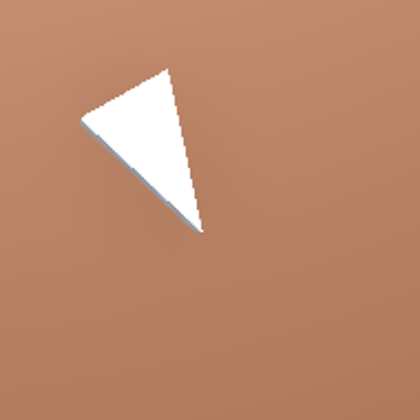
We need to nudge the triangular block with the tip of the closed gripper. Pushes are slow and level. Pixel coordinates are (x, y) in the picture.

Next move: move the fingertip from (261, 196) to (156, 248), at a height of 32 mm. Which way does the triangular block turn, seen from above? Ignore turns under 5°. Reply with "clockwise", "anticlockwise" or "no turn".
clockwise
